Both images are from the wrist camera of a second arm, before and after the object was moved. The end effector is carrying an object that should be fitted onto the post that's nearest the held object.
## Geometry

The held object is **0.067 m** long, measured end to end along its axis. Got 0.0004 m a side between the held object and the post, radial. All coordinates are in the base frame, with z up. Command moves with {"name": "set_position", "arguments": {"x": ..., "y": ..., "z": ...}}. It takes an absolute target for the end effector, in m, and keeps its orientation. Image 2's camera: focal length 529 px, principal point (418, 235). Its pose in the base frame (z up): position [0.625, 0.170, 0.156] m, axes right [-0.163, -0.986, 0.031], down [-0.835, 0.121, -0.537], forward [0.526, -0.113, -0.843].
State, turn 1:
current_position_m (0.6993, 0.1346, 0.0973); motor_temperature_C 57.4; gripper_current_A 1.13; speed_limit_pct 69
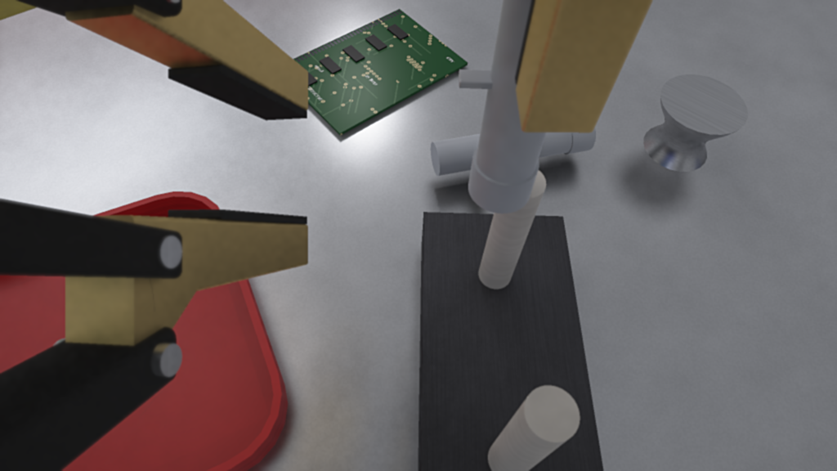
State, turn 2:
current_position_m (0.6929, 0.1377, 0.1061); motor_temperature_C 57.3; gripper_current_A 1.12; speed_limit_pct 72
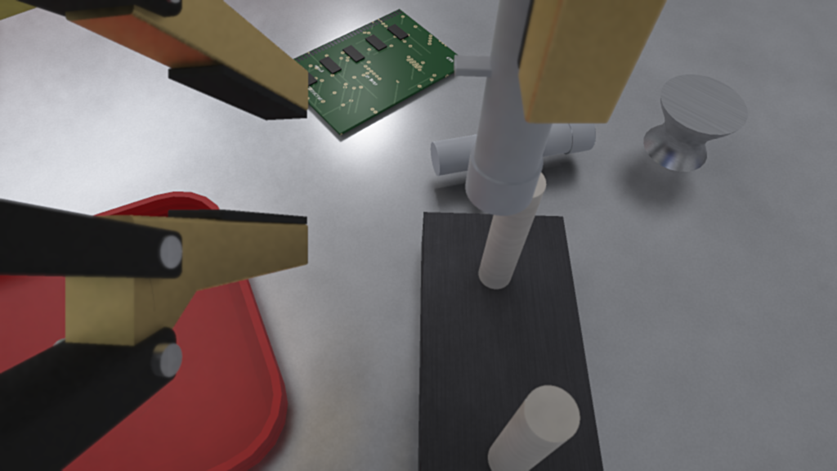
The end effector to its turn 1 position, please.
{"name": "set_position", "arguments": {"x": 0.6993, "y": 0.1346, "z": 0.0973}}
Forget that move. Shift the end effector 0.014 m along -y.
{"name": "set_position", "arguments": {"x": 0.6929, "y": 0.1237, "z": 0.1061}}
